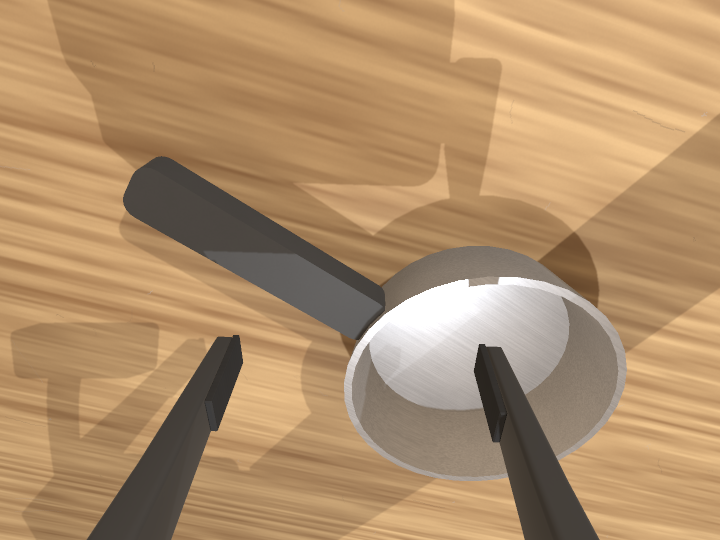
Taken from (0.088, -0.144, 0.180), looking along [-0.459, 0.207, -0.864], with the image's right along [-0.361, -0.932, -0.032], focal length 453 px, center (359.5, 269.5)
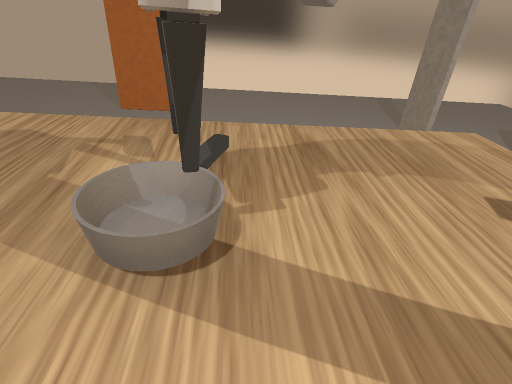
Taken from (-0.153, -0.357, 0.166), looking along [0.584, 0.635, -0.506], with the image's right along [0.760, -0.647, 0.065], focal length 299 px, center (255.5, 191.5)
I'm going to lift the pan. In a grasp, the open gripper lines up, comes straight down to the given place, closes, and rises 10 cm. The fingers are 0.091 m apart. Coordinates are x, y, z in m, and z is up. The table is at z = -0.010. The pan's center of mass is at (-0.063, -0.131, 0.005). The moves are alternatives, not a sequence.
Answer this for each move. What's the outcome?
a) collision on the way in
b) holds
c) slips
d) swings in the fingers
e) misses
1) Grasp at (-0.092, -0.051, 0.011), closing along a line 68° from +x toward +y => a
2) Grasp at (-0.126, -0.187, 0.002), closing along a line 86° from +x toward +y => a
